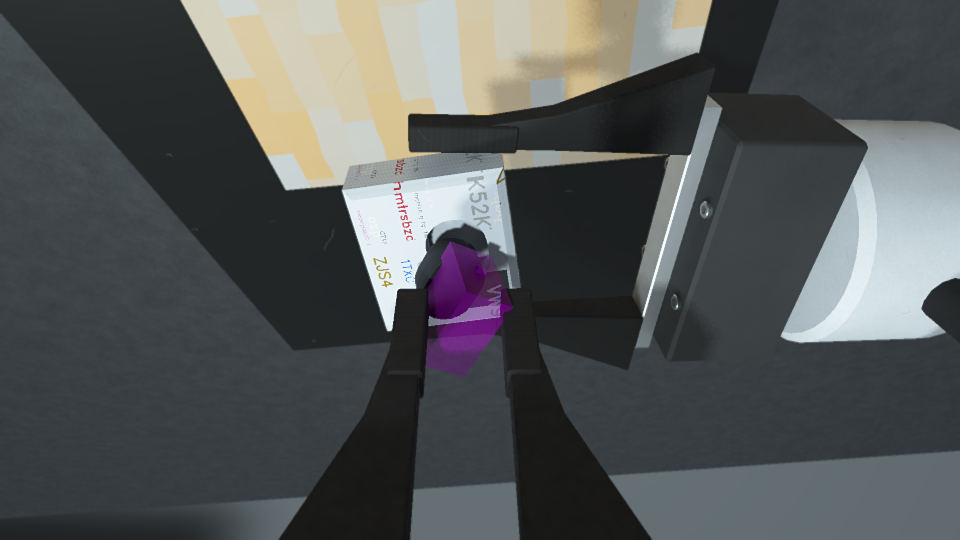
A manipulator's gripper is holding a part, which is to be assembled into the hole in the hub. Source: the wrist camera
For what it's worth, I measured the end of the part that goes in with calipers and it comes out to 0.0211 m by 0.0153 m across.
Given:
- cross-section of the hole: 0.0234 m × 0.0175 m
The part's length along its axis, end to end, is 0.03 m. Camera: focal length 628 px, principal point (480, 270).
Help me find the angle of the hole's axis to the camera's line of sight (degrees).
35.7 degrees
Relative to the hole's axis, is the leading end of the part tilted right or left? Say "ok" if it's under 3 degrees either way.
Left
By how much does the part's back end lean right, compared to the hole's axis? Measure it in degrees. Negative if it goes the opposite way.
10.9
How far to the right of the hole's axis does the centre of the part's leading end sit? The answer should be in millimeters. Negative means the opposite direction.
-3.5
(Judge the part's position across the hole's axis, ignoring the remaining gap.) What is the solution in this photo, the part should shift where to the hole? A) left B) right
B
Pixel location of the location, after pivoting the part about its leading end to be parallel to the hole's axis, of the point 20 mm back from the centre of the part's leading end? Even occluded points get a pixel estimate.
(443, 312)
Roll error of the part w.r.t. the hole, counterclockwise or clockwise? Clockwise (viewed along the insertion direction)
Clockwise
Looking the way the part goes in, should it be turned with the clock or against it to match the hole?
Against it
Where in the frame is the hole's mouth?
(458, 254)
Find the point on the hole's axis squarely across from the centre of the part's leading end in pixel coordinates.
(458, 257)
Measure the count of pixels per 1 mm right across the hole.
3.5
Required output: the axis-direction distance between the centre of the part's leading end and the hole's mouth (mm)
1.9 mm
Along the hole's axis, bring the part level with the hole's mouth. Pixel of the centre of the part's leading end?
(445, 262)
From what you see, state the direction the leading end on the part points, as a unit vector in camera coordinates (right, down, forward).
[-0.21, -0.57, 0.79]
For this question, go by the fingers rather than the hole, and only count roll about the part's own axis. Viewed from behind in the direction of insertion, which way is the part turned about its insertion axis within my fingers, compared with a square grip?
Clockwise
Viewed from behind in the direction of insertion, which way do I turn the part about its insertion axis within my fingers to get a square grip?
Anticlockwise
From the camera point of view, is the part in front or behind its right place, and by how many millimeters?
Behind, 3.3 mm
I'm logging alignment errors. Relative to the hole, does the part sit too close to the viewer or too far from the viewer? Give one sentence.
It sits too far from the viewer.
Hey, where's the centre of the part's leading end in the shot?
(445, 266)
